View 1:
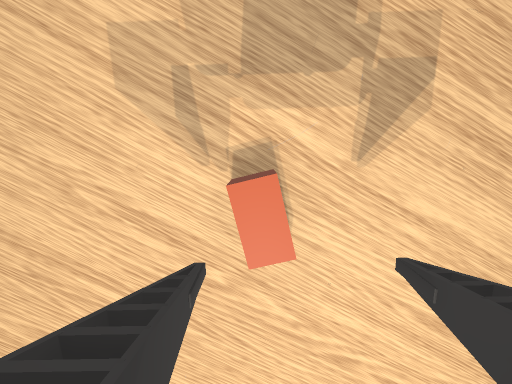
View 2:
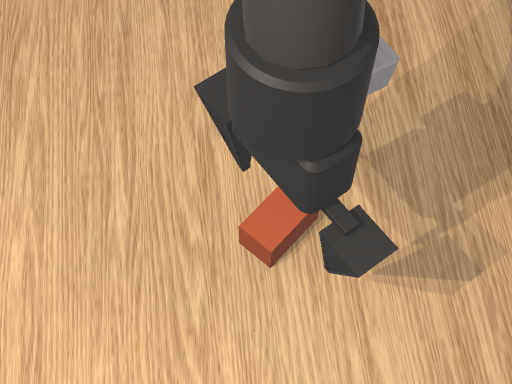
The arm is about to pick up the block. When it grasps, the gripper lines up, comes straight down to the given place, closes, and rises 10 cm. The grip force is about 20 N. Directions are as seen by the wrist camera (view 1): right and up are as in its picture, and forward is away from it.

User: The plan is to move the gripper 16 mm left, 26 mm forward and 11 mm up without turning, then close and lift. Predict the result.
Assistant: The fingers miss it, and close on air.
